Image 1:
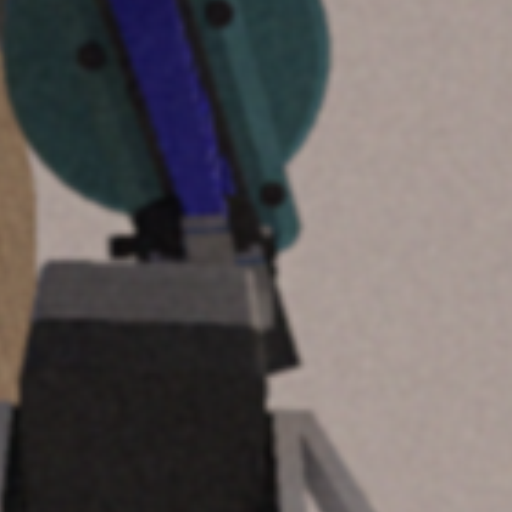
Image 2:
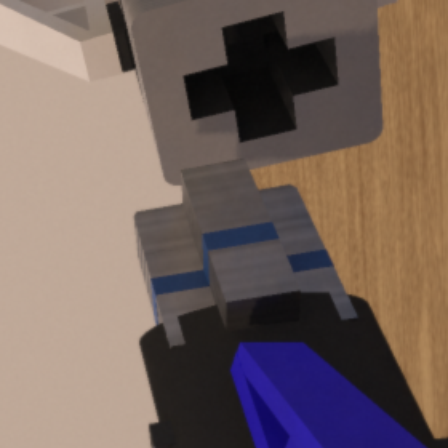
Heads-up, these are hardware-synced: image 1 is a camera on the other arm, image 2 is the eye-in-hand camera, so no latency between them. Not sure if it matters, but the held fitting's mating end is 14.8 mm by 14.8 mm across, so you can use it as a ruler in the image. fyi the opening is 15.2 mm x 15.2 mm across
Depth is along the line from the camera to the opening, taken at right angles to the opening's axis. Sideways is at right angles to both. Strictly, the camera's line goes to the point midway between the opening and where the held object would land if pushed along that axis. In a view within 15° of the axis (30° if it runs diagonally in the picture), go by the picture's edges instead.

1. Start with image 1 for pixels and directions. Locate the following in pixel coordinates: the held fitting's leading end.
[214, 310]

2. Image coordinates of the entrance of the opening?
[144, 358]

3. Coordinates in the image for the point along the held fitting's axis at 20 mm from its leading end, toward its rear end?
[204, 260]

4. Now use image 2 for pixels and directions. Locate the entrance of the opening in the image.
[260, 80]

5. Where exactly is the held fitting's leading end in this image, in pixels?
[212, 218]

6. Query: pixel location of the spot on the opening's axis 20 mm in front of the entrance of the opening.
[313, 198]

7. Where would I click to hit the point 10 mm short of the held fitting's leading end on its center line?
[241, 296]

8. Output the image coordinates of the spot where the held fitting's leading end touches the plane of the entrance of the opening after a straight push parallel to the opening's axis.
[180, 115]

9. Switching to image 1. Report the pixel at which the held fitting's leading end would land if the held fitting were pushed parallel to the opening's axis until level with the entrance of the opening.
[219, 376]

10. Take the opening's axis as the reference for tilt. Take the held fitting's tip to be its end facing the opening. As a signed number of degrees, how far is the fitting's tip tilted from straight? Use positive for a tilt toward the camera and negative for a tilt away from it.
+5°

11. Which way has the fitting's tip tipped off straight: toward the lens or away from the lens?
Toward the lens, by 5°.

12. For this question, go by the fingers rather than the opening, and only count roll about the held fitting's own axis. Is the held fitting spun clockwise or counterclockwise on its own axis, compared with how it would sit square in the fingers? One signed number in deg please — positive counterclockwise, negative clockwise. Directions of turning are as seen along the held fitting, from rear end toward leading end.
+15

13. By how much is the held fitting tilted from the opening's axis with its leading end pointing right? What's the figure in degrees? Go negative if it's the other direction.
+3

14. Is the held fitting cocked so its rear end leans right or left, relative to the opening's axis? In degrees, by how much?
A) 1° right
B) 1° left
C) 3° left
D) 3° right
C

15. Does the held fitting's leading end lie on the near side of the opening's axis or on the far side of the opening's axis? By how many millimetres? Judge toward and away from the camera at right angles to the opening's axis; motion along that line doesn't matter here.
far side, 2.6 mm

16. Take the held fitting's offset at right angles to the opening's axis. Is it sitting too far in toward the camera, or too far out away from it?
Too far out away from it

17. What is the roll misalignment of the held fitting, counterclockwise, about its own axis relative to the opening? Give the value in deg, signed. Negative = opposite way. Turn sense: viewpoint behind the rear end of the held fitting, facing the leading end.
-6

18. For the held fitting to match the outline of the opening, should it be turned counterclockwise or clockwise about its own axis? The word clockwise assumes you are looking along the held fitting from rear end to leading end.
counterclockwise

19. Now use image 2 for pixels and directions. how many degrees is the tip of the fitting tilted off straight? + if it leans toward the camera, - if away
+5°

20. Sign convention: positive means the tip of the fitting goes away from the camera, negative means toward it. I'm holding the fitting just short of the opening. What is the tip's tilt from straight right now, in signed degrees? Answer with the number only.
-5
